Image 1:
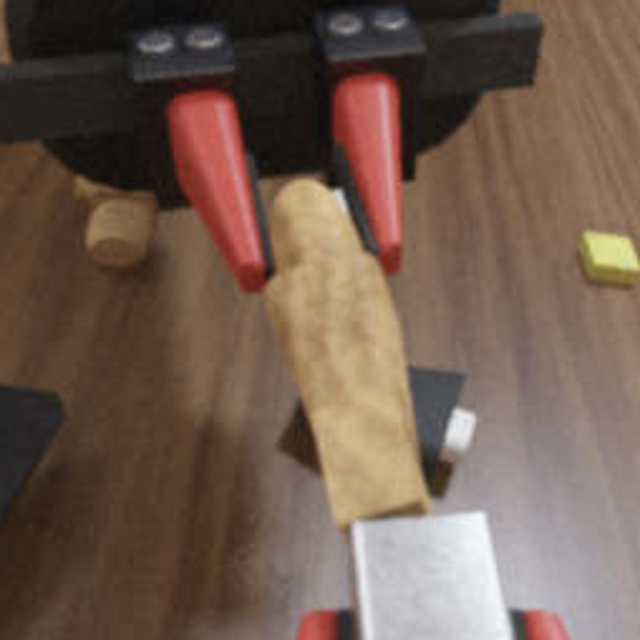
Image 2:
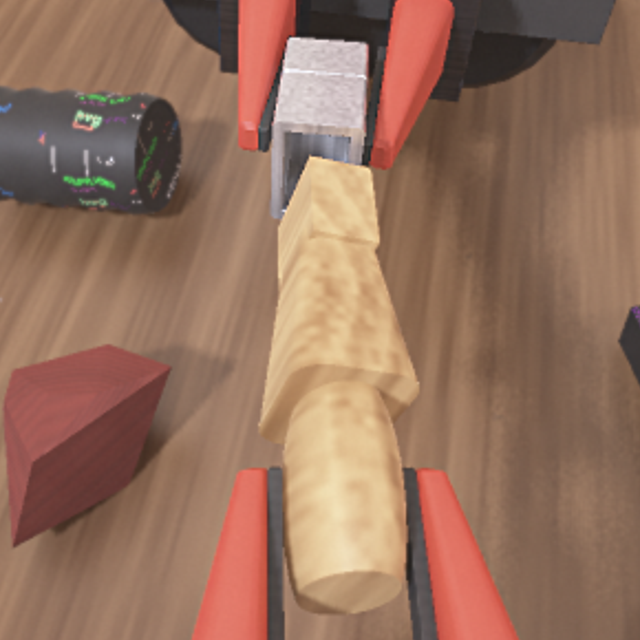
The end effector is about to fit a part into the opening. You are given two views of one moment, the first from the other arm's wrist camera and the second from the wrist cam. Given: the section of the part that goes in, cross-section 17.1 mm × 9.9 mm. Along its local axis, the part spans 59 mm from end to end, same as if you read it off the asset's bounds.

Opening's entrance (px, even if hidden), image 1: [413, 567]
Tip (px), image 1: [395, 547]
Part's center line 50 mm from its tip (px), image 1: [318, 257]
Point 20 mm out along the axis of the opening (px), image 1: [391, 418]
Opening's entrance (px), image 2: [315, 176]
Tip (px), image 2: [322, 196]
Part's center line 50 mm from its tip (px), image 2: [341, 508]
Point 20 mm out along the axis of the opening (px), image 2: [305, 270]
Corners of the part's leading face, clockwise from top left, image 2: [310, 155], [367, 167], [333, 233], [280, 223]
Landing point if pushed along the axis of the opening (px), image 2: [323, 182]
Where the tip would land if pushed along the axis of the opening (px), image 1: [399, 574]
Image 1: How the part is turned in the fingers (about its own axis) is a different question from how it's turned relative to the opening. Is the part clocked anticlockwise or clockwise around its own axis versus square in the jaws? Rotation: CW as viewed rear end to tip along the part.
Clockwise
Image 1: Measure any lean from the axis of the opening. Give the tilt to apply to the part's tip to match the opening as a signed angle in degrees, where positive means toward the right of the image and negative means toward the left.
-6.7°
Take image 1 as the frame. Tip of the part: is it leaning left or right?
Right.
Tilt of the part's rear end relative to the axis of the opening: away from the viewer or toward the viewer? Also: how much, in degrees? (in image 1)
Away, 1.3°
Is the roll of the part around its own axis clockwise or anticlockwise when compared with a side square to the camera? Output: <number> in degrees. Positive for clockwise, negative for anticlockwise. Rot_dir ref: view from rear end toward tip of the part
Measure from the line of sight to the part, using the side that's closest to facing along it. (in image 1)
5.2
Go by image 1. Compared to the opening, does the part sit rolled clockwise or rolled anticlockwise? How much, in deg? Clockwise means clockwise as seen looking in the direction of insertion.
Clockwise, 15.0°
